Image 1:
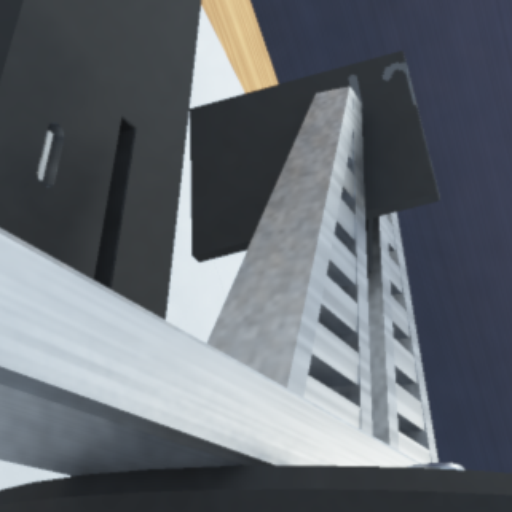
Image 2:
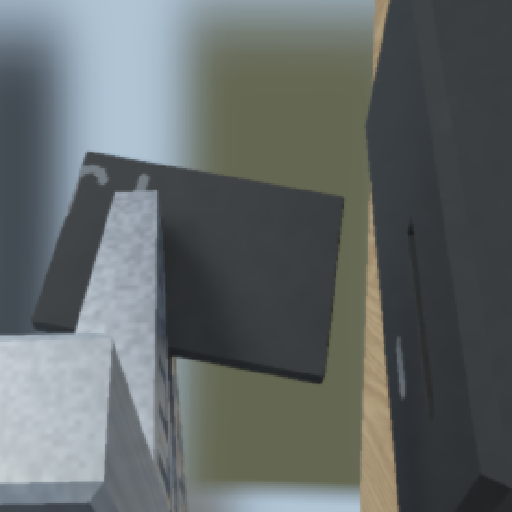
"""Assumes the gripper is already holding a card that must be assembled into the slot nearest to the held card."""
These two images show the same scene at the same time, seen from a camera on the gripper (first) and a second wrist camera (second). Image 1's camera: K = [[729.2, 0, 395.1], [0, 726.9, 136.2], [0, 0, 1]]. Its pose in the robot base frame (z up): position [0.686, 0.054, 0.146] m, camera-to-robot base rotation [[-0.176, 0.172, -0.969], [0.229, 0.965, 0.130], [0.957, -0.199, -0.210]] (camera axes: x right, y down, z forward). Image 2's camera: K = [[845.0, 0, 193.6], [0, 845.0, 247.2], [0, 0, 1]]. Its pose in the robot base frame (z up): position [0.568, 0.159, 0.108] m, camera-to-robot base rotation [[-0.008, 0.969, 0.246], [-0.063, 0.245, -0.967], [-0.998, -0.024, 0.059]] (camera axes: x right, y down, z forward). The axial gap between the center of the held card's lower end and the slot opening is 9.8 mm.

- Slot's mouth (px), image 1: [116, 200]
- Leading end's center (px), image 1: [193, 181]
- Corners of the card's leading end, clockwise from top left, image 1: [188, 108], [195, 116], [197, 263], [190, 256]
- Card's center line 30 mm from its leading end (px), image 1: [406, 124]
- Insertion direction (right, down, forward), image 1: [-0.96, 0.20, 0.21]
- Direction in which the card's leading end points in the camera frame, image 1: [-0.96, 0.26, 0.06]
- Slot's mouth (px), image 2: [419, 315]
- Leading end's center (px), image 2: [334, 285]
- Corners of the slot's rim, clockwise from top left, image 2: [411, 218], [434, 411], [428, 424], [407, 234]
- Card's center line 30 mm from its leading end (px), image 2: [77, 238]
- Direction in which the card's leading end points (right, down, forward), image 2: [0.98, 0.18, -0.05]
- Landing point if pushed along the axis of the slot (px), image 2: [421, 287]
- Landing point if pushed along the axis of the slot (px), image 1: [129, 194]

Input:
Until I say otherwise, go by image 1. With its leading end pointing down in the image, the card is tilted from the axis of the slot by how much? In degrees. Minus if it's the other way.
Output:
3

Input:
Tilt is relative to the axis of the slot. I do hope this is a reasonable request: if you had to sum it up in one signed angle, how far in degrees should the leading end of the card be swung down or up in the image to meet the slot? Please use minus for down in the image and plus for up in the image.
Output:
+3°

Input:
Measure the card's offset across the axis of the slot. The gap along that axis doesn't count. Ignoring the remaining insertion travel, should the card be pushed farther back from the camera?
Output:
No.

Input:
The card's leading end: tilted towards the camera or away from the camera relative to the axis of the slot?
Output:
Towards

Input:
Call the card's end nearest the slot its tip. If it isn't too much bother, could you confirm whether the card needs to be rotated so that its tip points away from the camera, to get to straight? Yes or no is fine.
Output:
Yes

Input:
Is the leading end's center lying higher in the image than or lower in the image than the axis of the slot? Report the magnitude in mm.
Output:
Higher, 0.5 mm

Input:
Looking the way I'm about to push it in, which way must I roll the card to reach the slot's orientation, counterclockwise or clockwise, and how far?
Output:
Counterclockwise, 2°.

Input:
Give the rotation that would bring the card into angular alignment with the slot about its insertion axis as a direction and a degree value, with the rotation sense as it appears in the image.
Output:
anticlockwise 2 deg

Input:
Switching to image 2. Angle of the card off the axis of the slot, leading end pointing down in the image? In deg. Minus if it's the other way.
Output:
9
